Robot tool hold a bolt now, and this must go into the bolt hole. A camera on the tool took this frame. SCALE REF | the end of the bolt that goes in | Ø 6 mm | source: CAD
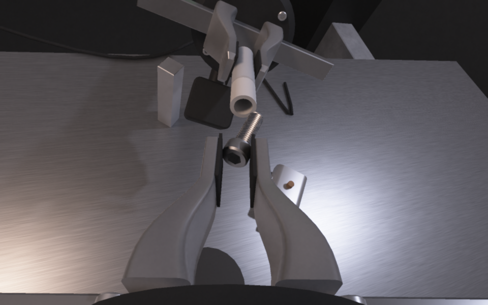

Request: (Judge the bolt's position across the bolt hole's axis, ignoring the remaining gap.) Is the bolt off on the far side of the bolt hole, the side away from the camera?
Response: Yes

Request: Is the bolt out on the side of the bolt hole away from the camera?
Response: Yes

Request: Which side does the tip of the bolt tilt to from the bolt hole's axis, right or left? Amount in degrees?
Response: right, 20.3°

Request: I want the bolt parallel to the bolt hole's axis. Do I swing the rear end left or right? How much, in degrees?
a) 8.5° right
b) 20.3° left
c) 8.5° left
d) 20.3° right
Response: d

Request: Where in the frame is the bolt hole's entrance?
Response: (243, 106)

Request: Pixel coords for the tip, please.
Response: (256, 117)

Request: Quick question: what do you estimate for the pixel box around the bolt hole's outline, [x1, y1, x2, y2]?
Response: [233, 98, 252, 114]

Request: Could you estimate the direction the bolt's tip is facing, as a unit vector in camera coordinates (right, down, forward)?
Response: [0.34, -0.65, 0.68]

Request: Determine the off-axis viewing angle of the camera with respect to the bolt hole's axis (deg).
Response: 33.9°

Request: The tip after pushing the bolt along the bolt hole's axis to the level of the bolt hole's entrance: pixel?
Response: (255, 113)

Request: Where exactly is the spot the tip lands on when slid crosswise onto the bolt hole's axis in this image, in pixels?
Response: (243, 111)

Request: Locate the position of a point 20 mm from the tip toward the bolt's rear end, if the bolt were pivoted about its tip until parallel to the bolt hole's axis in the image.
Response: (258, 154)
